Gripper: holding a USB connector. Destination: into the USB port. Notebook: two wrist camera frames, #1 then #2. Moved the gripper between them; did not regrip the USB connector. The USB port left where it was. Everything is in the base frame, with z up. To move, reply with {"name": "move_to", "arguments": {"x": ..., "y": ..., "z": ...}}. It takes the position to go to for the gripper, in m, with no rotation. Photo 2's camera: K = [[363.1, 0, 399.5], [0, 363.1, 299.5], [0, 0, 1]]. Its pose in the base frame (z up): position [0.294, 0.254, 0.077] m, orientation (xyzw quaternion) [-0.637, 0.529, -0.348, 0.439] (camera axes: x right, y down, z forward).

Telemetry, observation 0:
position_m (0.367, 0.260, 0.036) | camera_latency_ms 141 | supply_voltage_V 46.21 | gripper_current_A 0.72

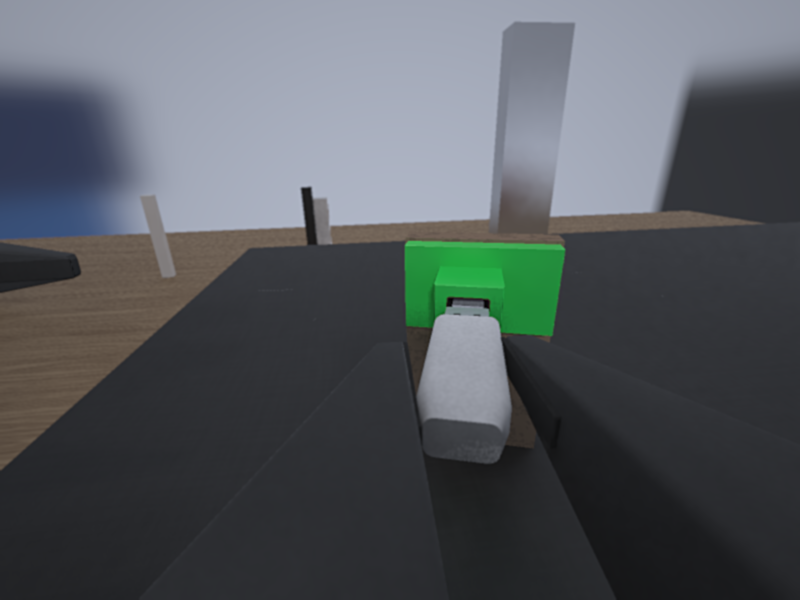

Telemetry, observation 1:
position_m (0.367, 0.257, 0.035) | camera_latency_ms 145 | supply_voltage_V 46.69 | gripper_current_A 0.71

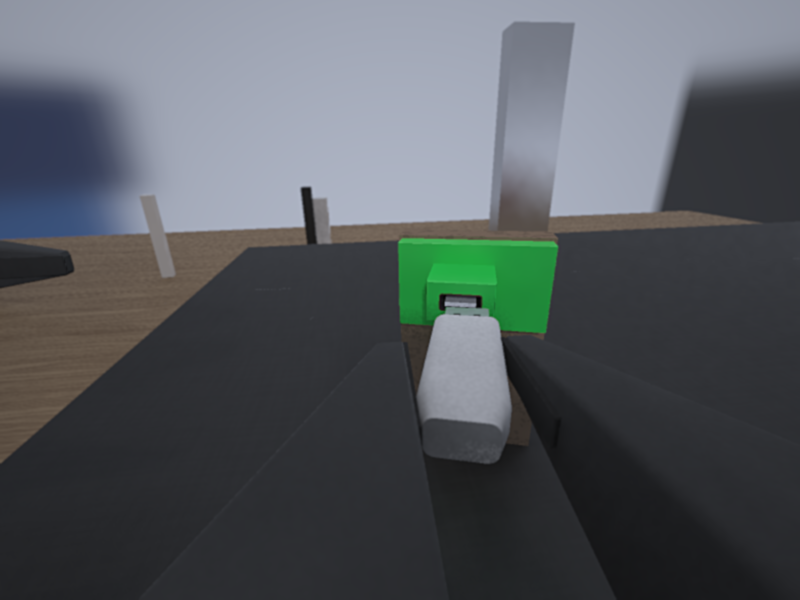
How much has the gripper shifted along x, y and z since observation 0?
(0.000, -0.003, -0.001)
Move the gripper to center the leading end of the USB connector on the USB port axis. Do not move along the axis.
{"name": "move_to", "arguments": {"x": 0.367, "y": 0.259, "z": 0.034}}
